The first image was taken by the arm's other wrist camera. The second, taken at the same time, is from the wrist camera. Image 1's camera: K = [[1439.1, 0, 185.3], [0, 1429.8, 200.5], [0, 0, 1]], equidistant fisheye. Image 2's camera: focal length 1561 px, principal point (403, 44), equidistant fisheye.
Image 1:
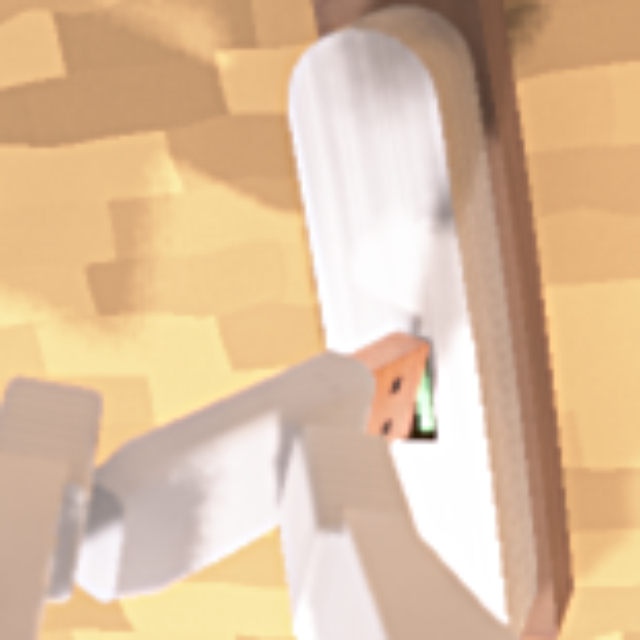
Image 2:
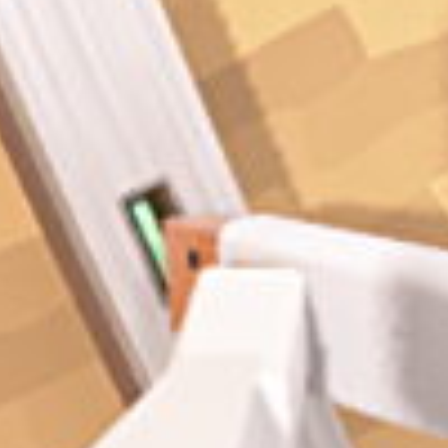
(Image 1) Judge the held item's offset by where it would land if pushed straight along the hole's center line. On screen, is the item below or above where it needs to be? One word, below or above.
above

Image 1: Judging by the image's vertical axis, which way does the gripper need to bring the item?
Down
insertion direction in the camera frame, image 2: [-0.37, -0.08, 0.92]

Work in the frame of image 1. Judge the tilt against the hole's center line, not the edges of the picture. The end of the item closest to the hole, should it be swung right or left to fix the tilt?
It should be swung left.

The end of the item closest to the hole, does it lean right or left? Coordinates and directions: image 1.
It leans right.
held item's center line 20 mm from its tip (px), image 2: (299, 305)
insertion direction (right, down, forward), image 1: [0.39, -0.26, 0.88]

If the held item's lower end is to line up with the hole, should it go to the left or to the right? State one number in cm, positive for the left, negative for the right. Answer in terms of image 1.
-0.04
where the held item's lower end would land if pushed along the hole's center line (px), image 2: (176, 266)
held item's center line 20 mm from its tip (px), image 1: (294, 440)
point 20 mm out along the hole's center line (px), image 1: (363, 468)

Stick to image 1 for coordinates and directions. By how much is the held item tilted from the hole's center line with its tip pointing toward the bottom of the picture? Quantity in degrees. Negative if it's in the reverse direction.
+1

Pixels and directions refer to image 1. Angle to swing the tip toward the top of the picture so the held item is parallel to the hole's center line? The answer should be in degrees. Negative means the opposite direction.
+1
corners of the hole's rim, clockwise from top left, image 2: (123, 201), (164, 181), (210, 284), (170, 305)
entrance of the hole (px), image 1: (413, 393)
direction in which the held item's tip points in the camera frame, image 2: [-0.64, -0.03, 0.77]
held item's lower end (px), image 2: (184, 273)
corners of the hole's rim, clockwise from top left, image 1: (385, 344), (426, 342), (440, 441), (400, 443)

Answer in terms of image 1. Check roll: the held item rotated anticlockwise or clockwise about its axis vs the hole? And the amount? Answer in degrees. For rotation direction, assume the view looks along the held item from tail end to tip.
clockwise, 21°

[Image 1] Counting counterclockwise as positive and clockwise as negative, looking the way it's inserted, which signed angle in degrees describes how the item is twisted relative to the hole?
-21°
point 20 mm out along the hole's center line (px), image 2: (217, 287)
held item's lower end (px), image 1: (403, 383)
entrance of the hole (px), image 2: (167, 243)
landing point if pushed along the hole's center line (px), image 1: (410, 371)

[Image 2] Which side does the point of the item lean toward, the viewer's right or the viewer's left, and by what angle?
The viewer's left, 18°
